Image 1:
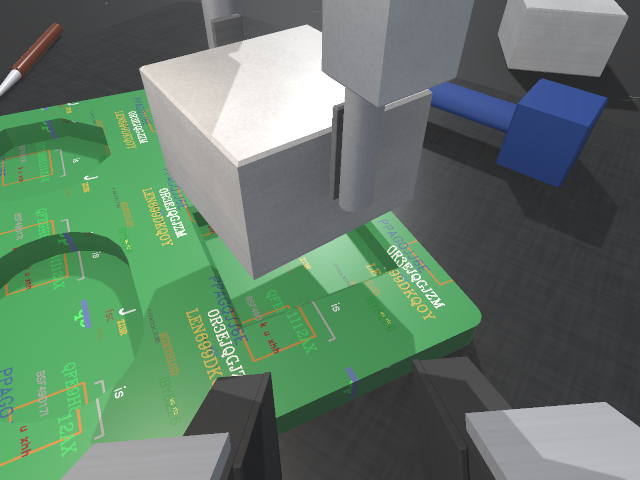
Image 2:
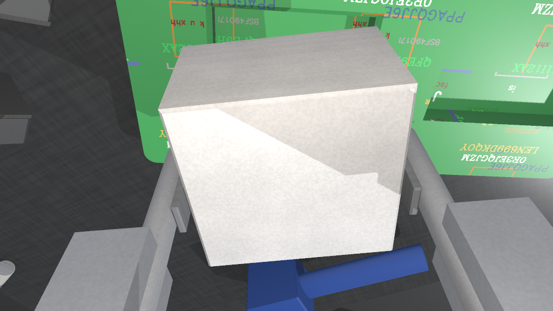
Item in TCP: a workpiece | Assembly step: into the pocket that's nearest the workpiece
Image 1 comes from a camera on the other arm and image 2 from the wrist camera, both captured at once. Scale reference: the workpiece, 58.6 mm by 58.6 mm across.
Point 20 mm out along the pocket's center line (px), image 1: (289, 194)
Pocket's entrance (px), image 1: (290, 235)
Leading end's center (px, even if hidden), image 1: (286, 188)
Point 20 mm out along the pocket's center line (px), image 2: (290, 115)
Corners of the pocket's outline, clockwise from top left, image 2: (211, 8), (377, 19), (346, 149), (215, 143)
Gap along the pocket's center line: 0.0244 m
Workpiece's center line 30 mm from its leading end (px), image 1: (282, 106)
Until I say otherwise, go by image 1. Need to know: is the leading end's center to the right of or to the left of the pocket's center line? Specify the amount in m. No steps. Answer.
Left, 0.0009 m
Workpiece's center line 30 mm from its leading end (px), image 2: (292, 172)
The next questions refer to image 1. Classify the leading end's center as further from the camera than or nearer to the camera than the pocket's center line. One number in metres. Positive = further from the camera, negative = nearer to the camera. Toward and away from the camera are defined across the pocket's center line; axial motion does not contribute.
-0.0025
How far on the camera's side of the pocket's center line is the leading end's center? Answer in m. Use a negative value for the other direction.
0.0025
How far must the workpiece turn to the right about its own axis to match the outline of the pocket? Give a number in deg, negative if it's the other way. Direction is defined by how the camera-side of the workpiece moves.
-9.2
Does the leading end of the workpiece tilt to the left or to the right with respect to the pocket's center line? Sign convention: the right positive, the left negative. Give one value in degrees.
1.2
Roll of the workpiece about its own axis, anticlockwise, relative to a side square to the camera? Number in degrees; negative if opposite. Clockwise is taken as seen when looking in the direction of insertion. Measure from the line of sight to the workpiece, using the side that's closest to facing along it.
30.7
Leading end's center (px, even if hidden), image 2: (286, 117)
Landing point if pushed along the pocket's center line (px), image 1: (288, 239)
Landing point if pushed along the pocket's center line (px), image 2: (283, 84)
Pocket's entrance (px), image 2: (287, 88)
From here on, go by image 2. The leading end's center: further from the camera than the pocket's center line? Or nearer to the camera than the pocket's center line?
Nearer
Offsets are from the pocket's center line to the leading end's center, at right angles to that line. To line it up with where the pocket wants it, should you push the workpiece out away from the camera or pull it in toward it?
Push out
